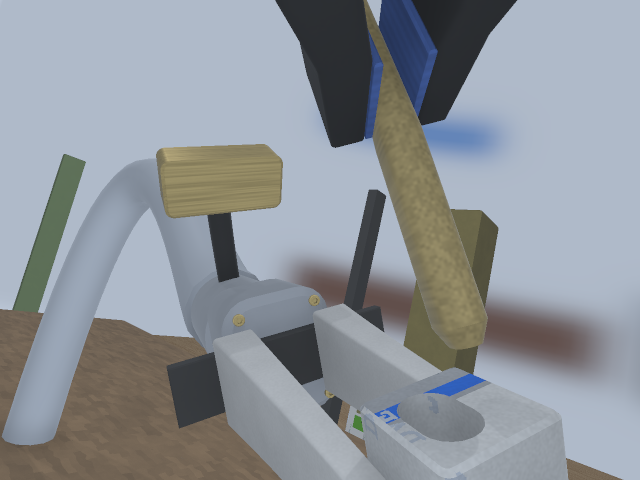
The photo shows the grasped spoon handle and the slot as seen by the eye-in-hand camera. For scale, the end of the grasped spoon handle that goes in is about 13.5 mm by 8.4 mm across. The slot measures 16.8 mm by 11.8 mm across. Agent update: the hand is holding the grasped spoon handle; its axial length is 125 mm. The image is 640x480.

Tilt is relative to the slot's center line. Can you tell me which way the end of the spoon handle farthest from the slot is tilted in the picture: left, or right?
Left
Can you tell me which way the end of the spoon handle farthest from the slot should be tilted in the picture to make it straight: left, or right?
Right
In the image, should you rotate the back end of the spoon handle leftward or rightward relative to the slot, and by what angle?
Rightward, 10°
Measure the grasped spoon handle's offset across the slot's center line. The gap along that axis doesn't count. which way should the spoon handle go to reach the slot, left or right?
left
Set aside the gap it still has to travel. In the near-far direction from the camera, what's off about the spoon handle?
It's too far from the camera.
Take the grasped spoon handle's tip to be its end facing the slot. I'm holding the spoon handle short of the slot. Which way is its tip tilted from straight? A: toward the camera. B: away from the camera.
A
